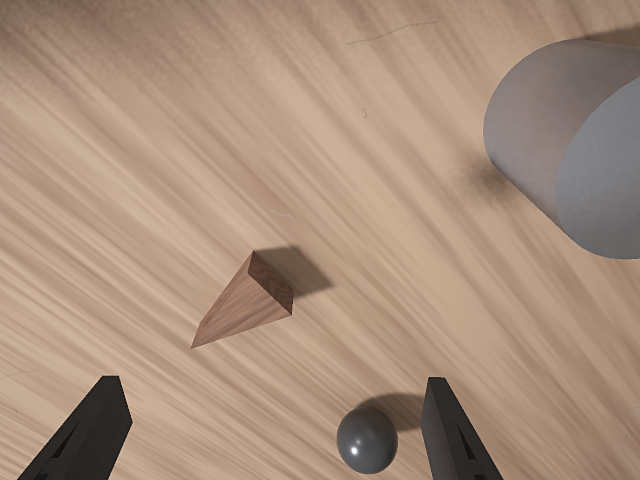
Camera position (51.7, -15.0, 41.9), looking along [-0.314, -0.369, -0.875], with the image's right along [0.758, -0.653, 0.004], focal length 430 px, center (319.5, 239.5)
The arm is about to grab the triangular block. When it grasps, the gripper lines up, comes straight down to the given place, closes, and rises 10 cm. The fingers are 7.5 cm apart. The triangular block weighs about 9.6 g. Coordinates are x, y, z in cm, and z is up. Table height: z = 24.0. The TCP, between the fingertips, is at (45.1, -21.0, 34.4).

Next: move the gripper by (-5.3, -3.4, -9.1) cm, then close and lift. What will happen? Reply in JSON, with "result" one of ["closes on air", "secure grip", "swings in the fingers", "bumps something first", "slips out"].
{"result": "secure grip"}

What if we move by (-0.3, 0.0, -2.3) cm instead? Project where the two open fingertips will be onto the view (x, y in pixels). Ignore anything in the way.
(150, 342) and (399, 343)

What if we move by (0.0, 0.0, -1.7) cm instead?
(149, 351) and (410, 352)
